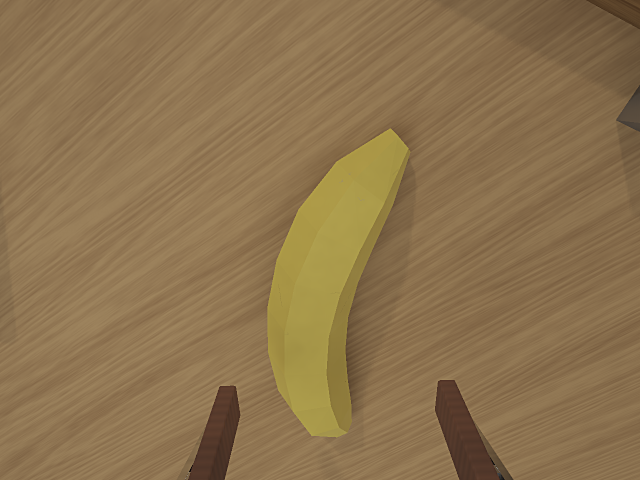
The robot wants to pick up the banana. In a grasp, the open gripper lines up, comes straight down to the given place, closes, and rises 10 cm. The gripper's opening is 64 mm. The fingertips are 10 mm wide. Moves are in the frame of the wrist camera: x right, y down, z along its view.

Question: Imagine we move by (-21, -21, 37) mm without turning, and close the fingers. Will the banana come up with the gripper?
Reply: Yes.
